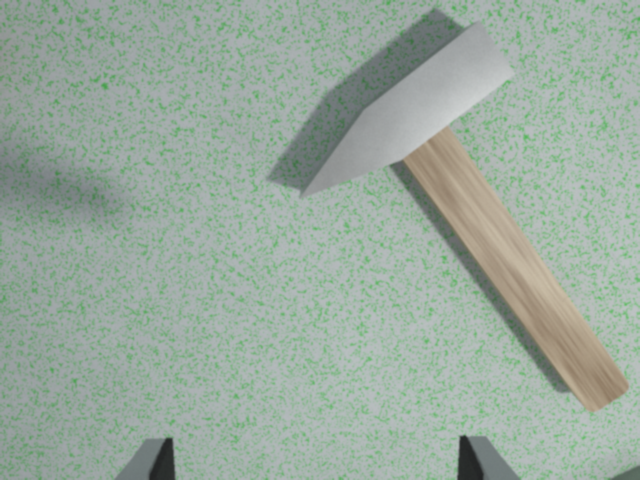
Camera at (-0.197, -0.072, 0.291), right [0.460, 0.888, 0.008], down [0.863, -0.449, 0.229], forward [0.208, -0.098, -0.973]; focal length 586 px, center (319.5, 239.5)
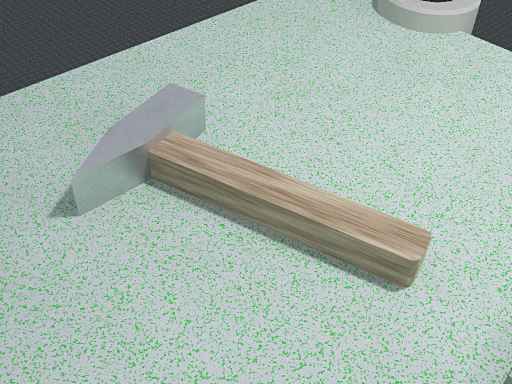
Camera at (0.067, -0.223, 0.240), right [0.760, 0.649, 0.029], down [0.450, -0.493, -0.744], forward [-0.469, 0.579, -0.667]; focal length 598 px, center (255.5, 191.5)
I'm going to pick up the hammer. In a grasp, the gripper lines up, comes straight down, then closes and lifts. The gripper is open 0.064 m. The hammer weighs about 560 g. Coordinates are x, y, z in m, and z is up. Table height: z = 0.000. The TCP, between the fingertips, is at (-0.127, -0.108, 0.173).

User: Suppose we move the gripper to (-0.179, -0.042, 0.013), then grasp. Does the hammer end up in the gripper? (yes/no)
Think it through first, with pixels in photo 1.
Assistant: Open fingertips: (320, 106) and (458, 105)
Their height above the table: 0.013 m
Way in: a finger hits the hammer at (469, 92).
Answer: no
